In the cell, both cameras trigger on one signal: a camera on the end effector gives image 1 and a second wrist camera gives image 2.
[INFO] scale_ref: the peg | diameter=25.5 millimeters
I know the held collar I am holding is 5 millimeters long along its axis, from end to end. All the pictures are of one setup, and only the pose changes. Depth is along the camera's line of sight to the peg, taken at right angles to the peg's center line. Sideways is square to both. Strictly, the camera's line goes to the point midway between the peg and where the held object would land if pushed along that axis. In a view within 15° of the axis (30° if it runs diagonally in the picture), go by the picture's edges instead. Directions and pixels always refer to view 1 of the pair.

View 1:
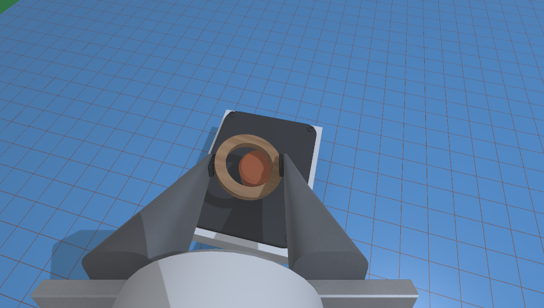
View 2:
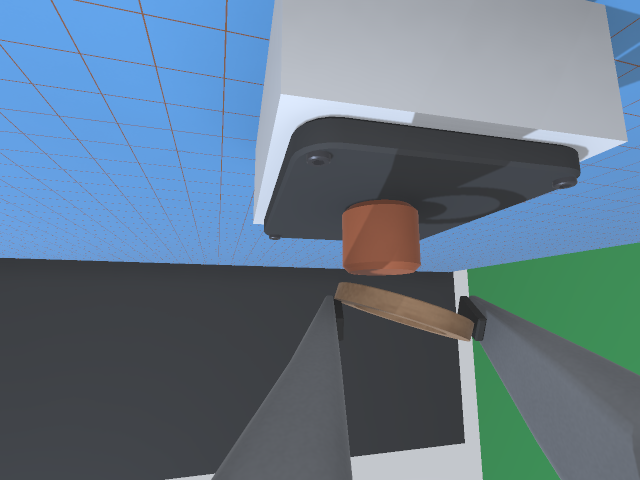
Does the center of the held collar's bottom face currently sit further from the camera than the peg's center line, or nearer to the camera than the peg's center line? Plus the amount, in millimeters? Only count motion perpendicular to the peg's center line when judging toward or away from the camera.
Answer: 6.0 mm nearer
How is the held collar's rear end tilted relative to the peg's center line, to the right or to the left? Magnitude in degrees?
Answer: 18° right
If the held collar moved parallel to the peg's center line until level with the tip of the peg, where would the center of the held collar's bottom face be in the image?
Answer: [249, 174]

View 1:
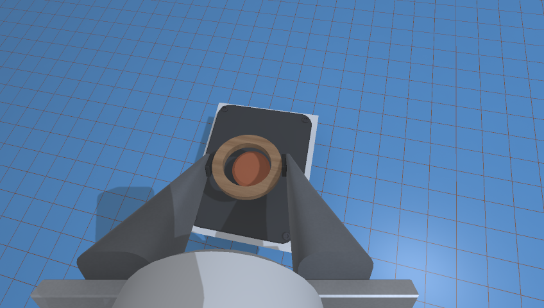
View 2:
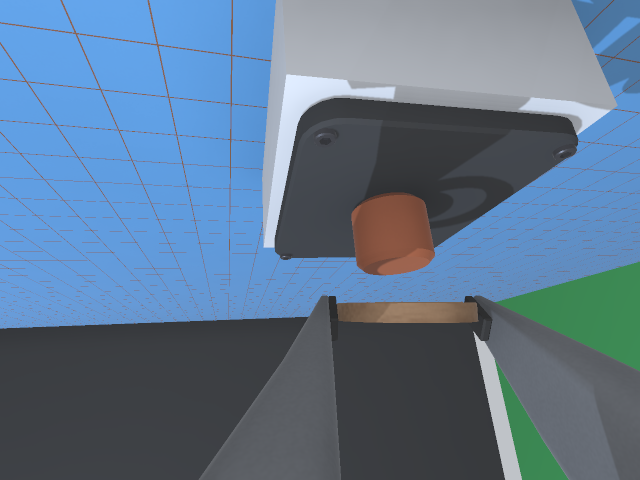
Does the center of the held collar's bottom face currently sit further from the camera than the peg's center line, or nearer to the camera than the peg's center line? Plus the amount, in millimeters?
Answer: 3.3 mm nearer
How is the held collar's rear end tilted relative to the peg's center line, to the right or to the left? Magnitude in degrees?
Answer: 8° right
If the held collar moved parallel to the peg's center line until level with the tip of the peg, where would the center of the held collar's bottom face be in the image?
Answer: [250, 173]

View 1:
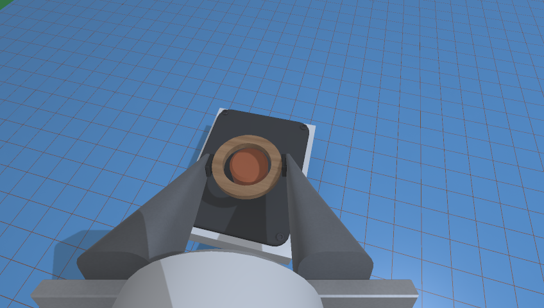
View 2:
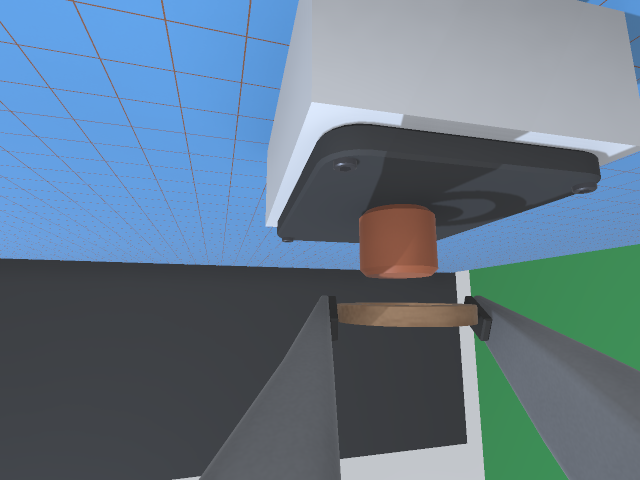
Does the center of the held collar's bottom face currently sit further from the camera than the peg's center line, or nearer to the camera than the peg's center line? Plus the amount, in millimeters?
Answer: 8.0 mm nearer
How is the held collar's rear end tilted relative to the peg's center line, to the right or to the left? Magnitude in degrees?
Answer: 1° right
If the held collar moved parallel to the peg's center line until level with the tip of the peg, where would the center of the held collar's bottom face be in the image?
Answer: [248, 174]

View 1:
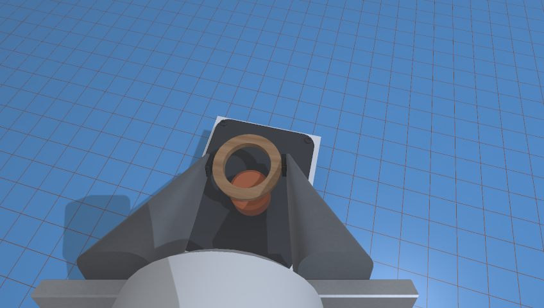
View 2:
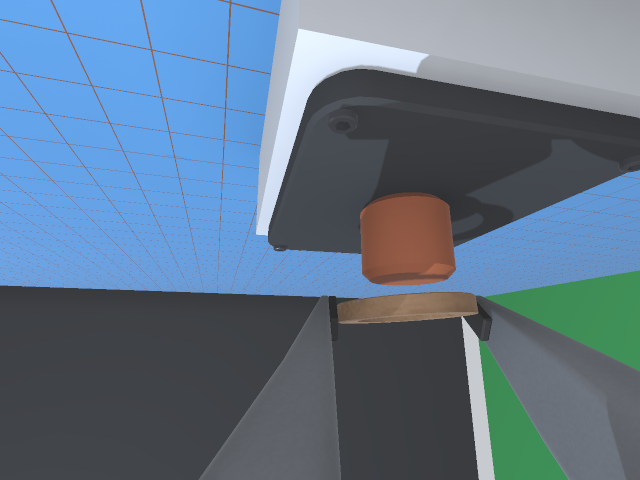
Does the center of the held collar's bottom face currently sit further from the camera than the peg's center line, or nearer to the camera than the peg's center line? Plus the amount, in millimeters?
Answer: 11.4 mm further
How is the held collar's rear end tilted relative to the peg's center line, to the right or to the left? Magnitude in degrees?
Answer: 3° left
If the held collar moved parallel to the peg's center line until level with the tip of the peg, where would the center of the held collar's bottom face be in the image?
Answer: [248, 170]

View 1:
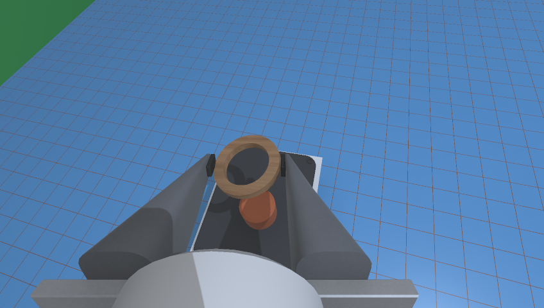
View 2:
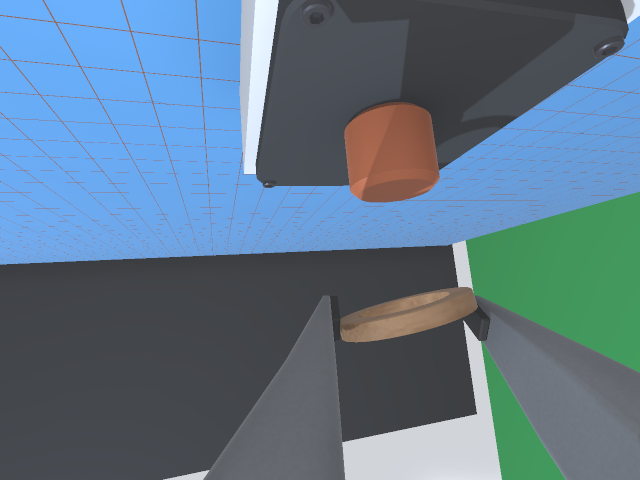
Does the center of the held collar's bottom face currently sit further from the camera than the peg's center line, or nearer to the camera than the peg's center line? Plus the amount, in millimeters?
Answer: 11.0 mm further
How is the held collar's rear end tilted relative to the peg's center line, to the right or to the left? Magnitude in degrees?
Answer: 9° left
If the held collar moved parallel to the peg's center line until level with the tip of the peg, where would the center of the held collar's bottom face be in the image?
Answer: [255, 188]
